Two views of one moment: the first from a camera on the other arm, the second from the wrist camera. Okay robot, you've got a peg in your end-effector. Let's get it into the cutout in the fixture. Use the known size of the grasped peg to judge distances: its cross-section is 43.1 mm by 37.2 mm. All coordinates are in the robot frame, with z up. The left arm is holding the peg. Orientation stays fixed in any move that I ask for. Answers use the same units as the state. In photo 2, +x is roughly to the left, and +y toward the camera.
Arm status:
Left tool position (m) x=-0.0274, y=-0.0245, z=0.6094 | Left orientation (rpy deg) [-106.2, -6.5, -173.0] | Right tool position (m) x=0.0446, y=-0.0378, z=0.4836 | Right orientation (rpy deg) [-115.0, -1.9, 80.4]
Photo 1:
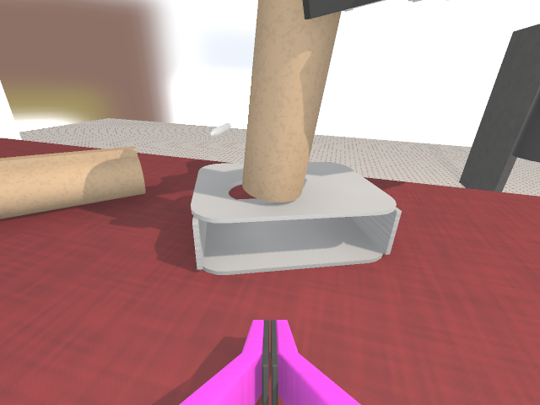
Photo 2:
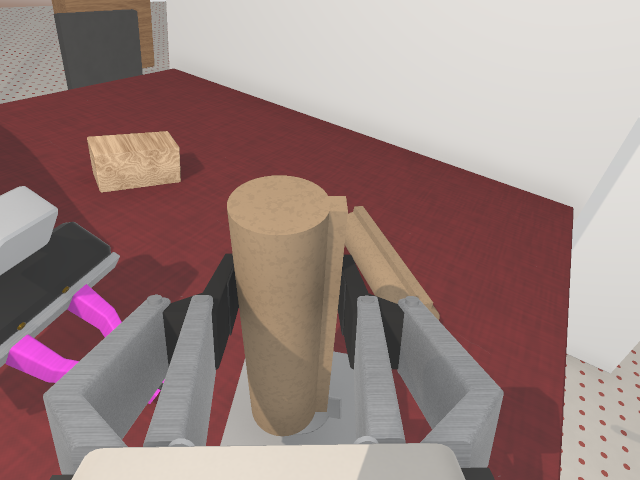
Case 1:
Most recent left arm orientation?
[-106.2, -6.5, -173.0]
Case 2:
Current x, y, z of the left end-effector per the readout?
x=-0.0274, y=-0.0245, z=0.6094
